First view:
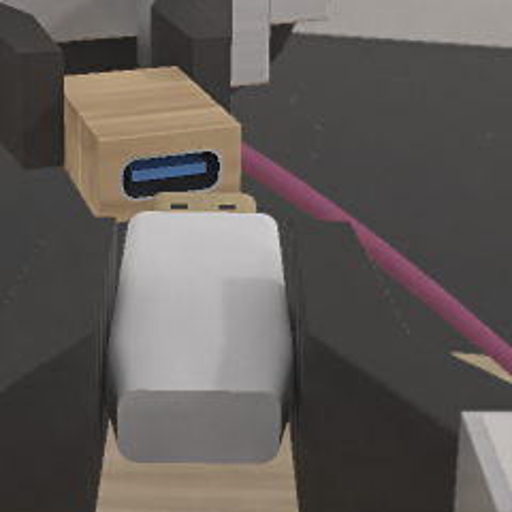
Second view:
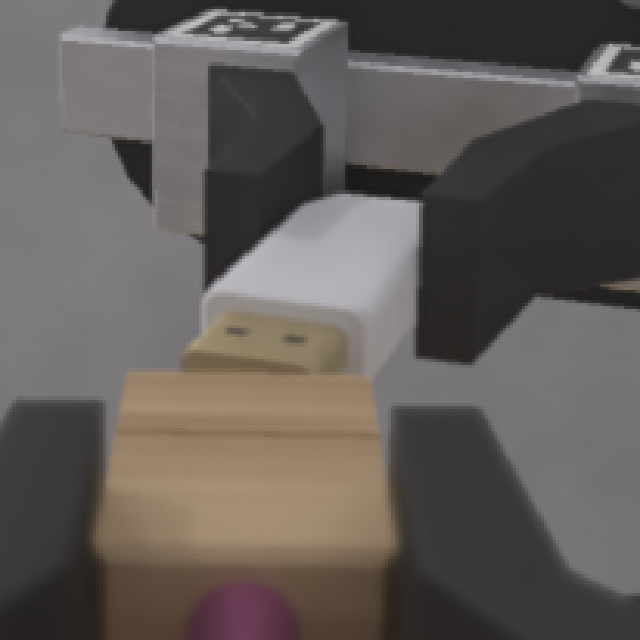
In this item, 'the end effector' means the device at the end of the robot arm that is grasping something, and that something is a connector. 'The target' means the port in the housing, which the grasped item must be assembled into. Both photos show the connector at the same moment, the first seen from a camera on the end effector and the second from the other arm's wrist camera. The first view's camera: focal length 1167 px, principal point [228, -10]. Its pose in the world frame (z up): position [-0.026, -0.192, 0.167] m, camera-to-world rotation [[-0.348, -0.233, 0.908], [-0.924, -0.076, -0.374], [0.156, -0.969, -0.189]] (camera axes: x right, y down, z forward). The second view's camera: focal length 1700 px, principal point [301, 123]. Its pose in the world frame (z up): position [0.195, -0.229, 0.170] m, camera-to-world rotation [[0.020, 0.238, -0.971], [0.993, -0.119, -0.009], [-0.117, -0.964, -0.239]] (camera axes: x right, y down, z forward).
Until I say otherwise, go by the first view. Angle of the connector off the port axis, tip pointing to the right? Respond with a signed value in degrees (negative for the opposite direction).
20

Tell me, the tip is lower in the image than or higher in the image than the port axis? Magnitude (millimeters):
0.0 mm

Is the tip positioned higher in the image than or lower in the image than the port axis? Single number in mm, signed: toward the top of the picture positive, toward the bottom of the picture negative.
0.0

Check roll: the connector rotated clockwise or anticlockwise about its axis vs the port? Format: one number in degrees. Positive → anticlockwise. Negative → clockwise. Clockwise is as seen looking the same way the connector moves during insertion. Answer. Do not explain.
0
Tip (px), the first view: [203, 210]
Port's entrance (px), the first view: [171, 174]
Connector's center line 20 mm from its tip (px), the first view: [201, 304]
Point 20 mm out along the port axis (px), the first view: [236, 251]
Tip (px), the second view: [247, 380]
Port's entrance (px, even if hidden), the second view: [247, 439]
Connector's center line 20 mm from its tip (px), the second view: [329, 290]
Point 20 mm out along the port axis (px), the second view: [250, 331]
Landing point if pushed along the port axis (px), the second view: [246, 439]
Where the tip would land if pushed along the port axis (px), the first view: [172, 174]
